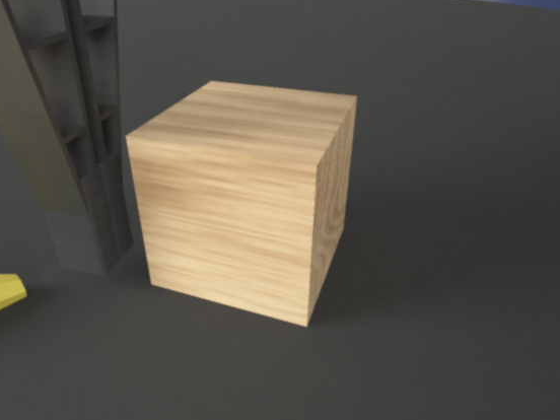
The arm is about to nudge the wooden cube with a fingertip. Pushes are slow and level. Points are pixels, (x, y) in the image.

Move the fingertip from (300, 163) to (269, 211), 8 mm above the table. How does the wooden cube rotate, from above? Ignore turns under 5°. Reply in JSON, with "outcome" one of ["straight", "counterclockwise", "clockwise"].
{"outcome": "straight"}

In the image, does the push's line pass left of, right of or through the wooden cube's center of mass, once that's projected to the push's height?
Through it

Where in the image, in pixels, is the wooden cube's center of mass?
(253, 190)
